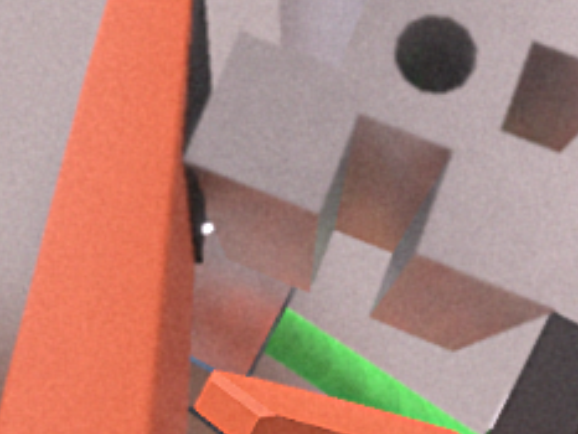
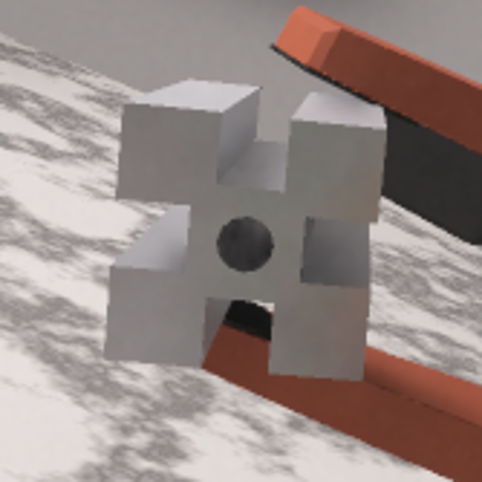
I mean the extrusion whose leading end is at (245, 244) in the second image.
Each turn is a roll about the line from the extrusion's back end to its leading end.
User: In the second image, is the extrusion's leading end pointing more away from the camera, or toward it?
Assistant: Toward

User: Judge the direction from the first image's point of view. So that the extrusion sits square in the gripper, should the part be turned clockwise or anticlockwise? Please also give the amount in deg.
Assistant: 22 degrees anticlockwise

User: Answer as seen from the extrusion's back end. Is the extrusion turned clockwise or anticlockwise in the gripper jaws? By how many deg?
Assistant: 22 degrees clockwise
